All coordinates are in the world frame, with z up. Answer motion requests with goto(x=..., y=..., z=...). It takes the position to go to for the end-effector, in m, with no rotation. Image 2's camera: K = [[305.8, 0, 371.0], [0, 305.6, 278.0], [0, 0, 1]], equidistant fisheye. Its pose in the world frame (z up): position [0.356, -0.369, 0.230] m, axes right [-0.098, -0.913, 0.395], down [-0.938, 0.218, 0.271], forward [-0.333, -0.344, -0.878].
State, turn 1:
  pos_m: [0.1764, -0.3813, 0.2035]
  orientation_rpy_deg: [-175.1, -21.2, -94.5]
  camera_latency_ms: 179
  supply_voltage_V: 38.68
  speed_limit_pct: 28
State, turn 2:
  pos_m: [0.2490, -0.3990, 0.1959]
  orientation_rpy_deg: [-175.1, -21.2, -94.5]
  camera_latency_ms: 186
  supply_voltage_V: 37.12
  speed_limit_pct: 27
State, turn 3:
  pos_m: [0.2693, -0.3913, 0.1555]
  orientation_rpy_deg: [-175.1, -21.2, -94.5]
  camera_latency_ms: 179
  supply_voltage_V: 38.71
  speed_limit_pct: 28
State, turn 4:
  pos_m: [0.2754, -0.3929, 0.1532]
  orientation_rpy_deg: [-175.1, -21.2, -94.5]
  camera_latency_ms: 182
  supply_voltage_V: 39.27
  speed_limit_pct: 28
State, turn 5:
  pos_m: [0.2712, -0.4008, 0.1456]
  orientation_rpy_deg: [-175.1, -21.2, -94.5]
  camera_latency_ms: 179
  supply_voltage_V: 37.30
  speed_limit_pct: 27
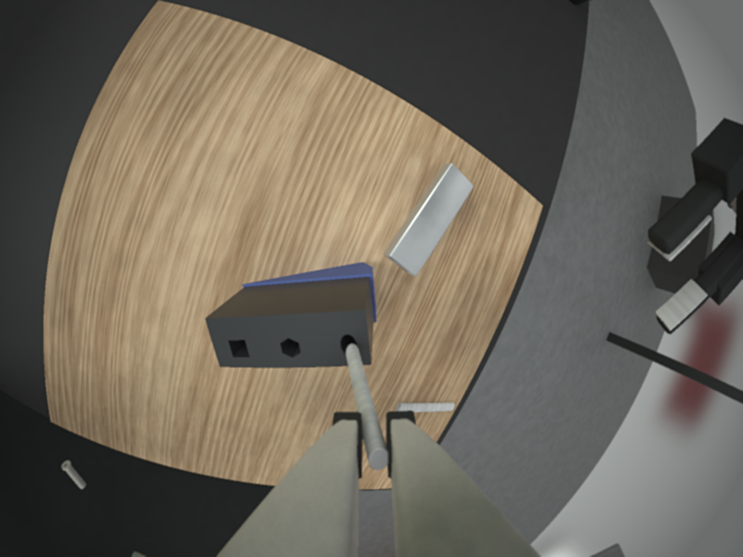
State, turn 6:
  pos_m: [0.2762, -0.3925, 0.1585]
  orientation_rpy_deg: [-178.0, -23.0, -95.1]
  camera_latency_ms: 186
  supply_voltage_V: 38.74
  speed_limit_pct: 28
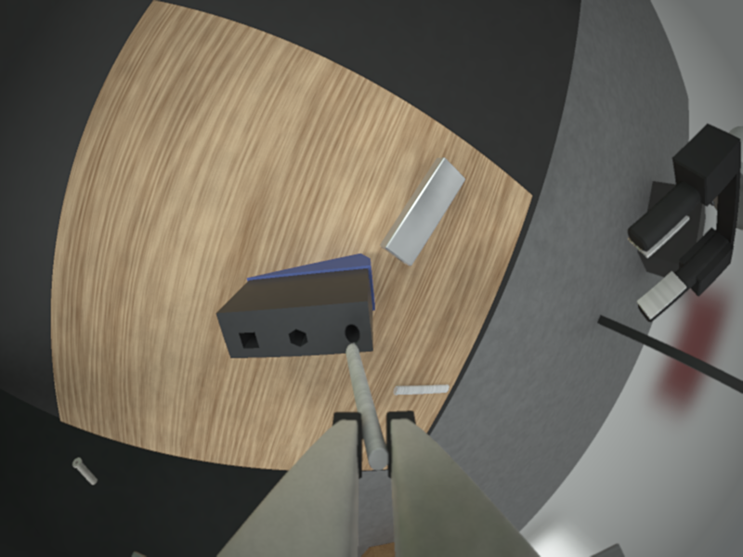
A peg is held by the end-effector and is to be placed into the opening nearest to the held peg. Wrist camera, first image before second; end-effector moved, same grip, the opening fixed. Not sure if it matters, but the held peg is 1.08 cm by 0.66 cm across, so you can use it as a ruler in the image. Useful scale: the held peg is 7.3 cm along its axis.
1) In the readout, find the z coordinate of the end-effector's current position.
0.1585
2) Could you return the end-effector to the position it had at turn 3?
goto(x=0.2693, y=-0.3913, z=0.1555)
